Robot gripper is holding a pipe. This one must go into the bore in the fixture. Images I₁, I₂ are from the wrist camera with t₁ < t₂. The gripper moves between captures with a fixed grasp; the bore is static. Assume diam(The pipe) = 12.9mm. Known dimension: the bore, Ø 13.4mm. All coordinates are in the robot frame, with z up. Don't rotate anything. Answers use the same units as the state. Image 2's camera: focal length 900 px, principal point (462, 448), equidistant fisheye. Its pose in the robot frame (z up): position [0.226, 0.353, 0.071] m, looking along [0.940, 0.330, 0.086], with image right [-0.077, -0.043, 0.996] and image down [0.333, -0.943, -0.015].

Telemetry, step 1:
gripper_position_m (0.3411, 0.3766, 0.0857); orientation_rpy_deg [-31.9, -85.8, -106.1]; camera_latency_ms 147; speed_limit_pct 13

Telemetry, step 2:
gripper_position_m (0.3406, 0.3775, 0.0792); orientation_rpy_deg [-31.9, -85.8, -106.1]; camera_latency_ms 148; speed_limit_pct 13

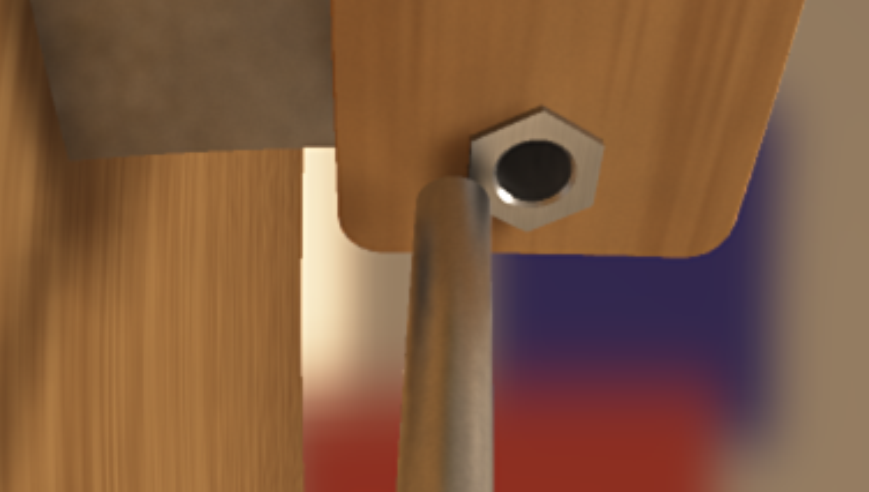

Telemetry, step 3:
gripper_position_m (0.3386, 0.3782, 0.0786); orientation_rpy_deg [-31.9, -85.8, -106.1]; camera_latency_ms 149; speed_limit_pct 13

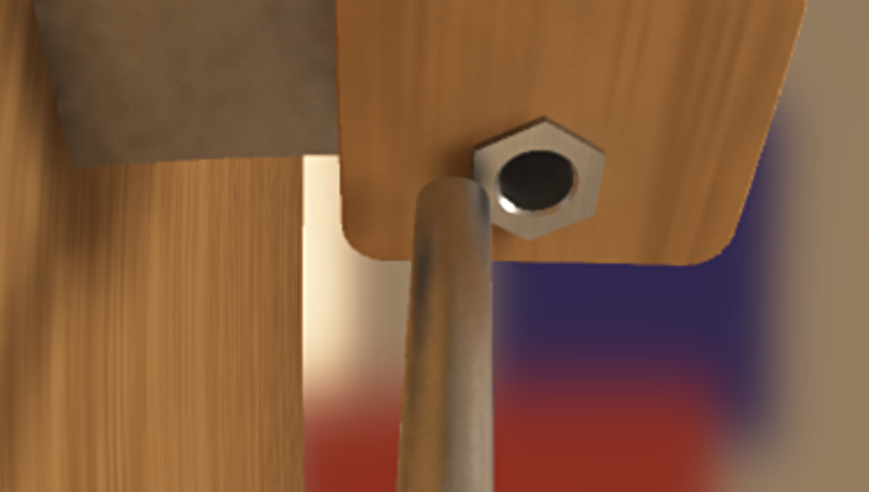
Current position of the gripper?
(0.3386, 0.3782, 0.0786)
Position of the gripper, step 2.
(0.3406, 0.3775, 0.0792)
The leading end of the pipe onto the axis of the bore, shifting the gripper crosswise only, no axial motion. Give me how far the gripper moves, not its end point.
(-0.0014, 0.0005, 0.0150)
